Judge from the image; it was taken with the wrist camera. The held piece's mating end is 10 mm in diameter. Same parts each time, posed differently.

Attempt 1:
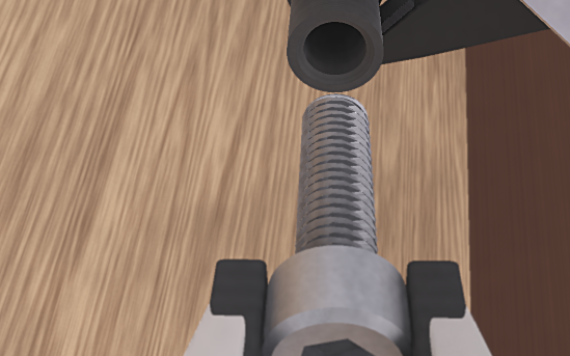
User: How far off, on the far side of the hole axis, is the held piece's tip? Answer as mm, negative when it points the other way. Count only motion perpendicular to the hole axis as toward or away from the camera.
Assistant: 0.0

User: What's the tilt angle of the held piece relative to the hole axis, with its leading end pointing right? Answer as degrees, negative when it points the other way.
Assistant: 0

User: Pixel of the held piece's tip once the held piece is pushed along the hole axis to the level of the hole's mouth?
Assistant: (334, 52)

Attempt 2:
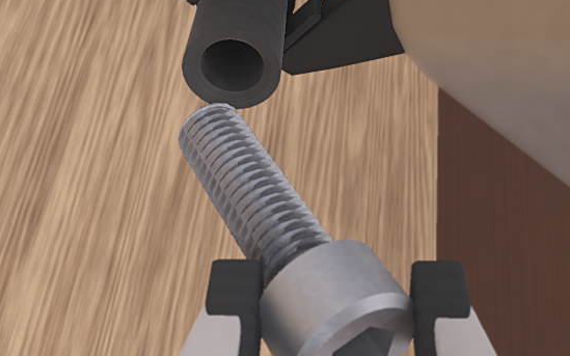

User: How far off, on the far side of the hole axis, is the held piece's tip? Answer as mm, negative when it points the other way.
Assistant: -2.0

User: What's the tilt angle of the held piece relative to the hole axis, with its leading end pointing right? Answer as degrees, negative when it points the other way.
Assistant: -29

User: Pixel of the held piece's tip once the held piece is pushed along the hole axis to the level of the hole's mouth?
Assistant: (223, 59)

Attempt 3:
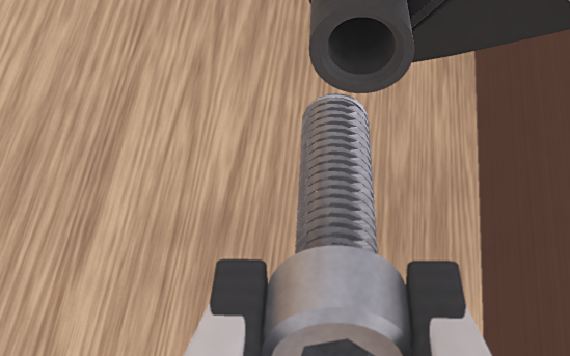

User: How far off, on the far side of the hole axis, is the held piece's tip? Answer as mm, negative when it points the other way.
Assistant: 5.2

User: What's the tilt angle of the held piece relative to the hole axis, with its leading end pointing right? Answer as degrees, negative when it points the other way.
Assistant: 0

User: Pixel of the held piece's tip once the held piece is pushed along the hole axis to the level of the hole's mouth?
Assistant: (335, 79)

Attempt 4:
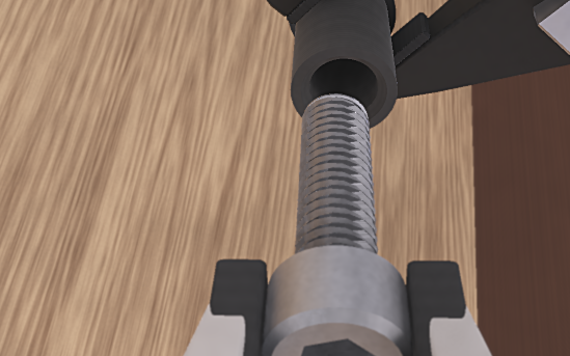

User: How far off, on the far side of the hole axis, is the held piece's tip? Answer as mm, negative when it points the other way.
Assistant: 0.9

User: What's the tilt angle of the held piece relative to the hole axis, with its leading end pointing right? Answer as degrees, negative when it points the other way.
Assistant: 0

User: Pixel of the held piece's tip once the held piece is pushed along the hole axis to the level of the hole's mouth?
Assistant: (335, 97)

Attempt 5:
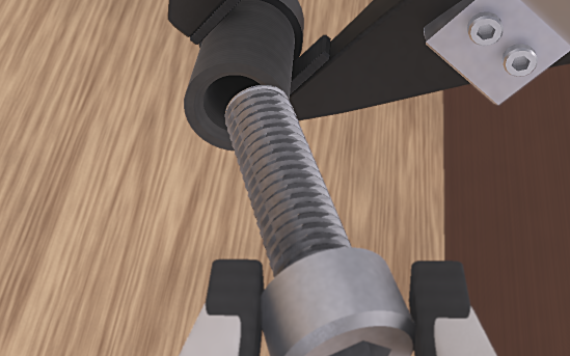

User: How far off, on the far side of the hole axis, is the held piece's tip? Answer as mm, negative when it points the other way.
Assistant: -5.1

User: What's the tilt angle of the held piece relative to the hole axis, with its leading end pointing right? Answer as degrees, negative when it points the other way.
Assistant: -20

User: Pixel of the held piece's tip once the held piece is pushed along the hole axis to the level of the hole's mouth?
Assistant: (261, 84)

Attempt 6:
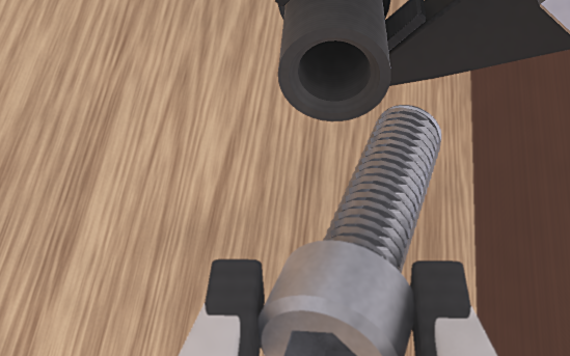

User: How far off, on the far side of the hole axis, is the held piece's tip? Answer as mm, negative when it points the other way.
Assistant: 8.7

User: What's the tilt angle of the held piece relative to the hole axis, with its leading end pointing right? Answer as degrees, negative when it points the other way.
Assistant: 17

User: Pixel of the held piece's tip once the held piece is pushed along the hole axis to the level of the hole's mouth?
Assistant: (407, 119)

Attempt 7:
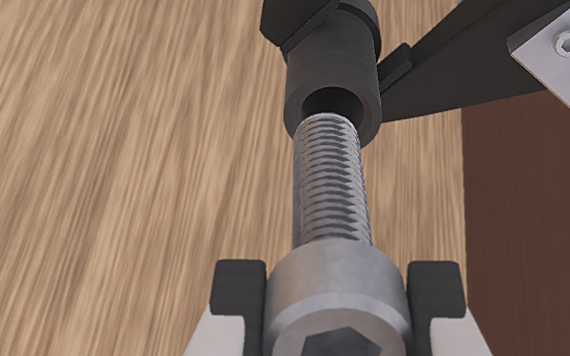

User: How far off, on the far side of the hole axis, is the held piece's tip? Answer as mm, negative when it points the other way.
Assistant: -4.1

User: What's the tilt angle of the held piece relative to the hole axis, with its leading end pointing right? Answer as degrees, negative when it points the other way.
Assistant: -2

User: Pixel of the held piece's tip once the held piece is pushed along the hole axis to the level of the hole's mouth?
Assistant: (325, 97)

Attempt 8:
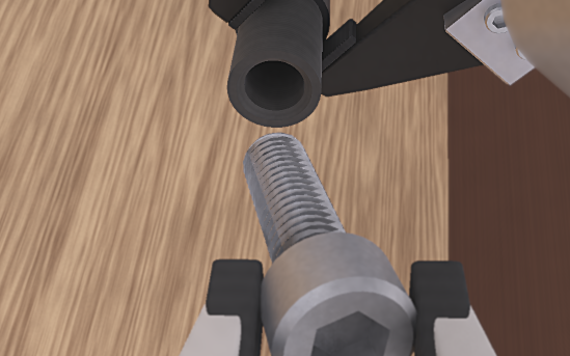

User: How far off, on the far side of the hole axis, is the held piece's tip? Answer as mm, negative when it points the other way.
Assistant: -0.8

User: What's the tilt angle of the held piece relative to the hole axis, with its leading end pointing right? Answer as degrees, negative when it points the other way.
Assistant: -13

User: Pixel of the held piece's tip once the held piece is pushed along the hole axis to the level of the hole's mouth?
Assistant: (281, 87)
